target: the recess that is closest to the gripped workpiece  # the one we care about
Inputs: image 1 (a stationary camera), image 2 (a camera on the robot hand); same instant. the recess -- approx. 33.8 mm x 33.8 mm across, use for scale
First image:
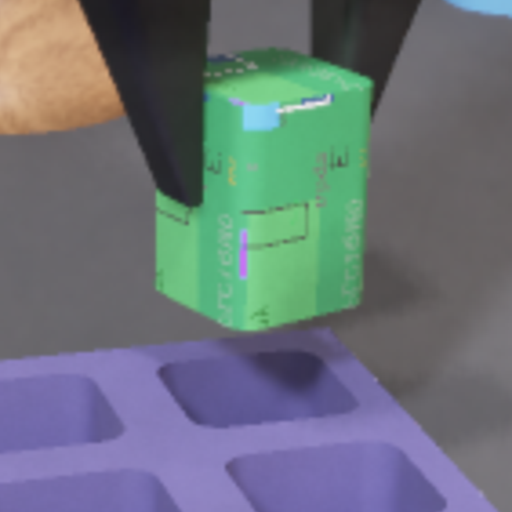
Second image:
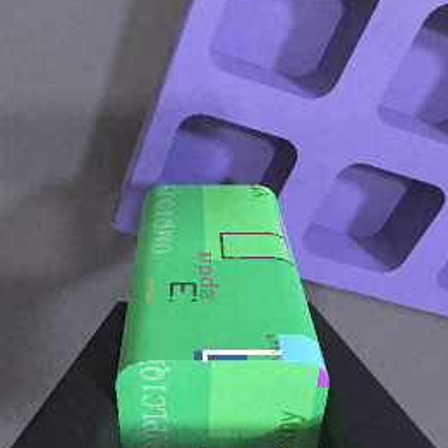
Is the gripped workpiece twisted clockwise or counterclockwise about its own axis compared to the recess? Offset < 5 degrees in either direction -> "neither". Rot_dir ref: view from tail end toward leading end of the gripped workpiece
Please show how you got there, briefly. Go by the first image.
Across its leading end, its midline runs from (191, 308) to (322, 278)
Matched to the recess, that would run from (179, 299) to (334, 286)
So it's rolled about 19° counterclockwise
=> Counterclockwise
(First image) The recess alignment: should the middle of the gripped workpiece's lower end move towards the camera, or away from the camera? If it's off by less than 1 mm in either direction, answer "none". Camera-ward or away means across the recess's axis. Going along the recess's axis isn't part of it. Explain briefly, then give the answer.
The first image: leading end at (258, 293), recess at (256, 387)
The second image: leading end at (209, 238), recess at (223, 178)
Let g be the gap along the axis, d the offset away from the first image's camera, and s the offset to the right in the first image
s ≈ 0.1 mm
In the first image it looks 18.2 mm out along the axis: 0.92 g + 0.39 d = 18.2
In the second image it looks -5.6 mm across the axis (right is positive): -0.72 d - 0.7 s = -5.6
Solving: g = 16.5 mm, d = 7.7 mm
=> Towards
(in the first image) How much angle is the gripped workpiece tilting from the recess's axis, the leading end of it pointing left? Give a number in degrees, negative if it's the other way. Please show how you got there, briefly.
Leading end at (258, 293)
30 mm back along its center line: (262, 140)
If it were straight, that would be at (260, 141)
The difference has a component of 2.2 px right
At about 5.34 px/mm, that's 2.2 / 5.34 = 0.4 mm
Its tail end leans asin(0.4 / 30) = 1° that way, so its leading end points left
=> 1
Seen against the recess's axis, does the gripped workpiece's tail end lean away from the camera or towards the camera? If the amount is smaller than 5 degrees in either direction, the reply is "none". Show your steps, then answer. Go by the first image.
If it were straight, the gripped workpiece would be seen about 69° from end-on
It's seen about 70° from end-on
Its tail end leans 70 - 69 = 1° away from the camera, so its leading end points towards the camera
=> none
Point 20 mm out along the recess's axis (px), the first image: (257, 289)
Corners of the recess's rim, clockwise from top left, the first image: (149, 364), (311, 347), (367, 411), (197, 431)
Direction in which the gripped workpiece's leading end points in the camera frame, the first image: [-0.04, 0.87, 0.49]
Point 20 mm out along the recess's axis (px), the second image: (230, 228)
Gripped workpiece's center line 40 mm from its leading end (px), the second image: (219, 414)
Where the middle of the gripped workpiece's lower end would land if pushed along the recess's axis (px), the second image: (205, 196)
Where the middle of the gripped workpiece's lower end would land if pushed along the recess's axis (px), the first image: (257, 372)
